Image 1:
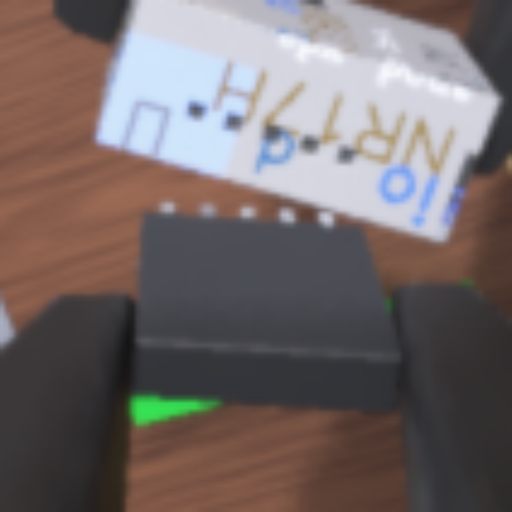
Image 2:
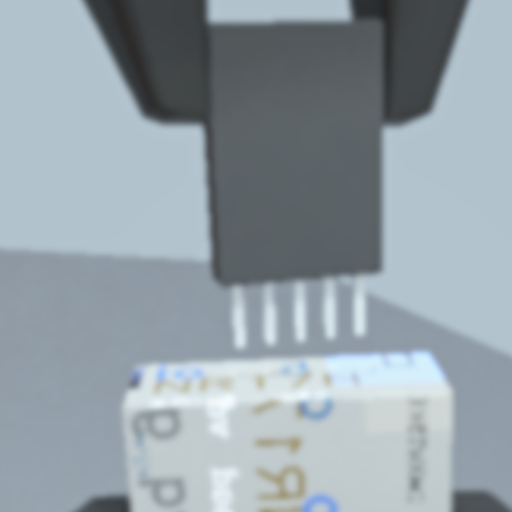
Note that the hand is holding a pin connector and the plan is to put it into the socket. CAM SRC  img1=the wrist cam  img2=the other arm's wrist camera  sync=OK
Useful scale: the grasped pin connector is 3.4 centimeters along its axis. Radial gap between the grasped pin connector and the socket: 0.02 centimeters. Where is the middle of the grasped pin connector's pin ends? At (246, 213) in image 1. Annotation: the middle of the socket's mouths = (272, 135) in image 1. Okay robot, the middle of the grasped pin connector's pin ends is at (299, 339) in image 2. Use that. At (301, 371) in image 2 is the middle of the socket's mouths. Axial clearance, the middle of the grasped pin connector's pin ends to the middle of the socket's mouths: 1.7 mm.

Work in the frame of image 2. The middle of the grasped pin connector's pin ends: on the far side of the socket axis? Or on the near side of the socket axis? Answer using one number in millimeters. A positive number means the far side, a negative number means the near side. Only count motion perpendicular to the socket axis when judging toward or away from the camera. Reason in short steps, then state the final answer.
Image 2: tip at (299, 339), socket at (301, 371)
Image 1: tip at (246, 213), socket at (272, 135)
Let g be the gap along the axis, d the offset away from image 2's camera, and s the offset to the right in image 2
s ≈ -0.1 mm
In image 2 it looks 3.7 mm out along the axis: 0.96 g + 0.29 d = 3.7
In image 1 it looks 6.3 mm out along the axis: 0.29 g + 0.81 d - 0.5 s = 6.3
Solving: g = 1.7 mm, d = 7.1 mm
Answer: 7.1

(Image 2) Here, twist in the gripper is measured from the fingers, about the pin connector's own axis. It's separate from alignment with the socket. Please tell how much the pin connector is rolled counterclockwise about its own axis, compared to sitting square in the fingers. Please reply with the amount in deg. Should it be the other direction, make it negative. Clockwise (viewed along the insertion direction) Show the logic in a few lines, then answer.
Across its tip, its midline runs from (234, 346) to (362, 333)
Square in the fingers, that would run from (237, 348) to (359, 331)
So it's rolled about 7° clockwise
Answer: -7

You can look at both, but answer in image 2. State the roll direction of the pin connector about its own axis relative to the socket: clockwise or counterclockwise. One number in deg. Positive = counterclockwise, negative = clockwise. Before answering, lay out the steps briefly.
Across its tip, its midline runs from (234, 346) to (362, 333)
Matched to the socket, that would run from (233, 342) to (365, 336)
So it's rolled about 13° counterclockwise
Answer: 13
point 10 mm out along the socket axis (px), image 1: (279, 170)
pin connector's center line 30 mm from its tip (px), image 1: (264, 355)
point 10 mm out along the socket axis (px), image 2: (299, 280)
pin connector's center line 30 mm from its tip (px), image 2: (291, 59)
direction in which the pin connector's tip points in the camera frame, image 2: [0.03, 0.94, 0.34]
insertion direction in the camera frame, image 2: [0.03, 0.94, 0.34]
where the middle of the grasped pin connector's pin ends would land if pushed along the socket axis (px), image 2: (300, 353)
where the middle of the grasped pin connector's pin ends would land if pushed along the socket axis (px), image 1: (245, 207)
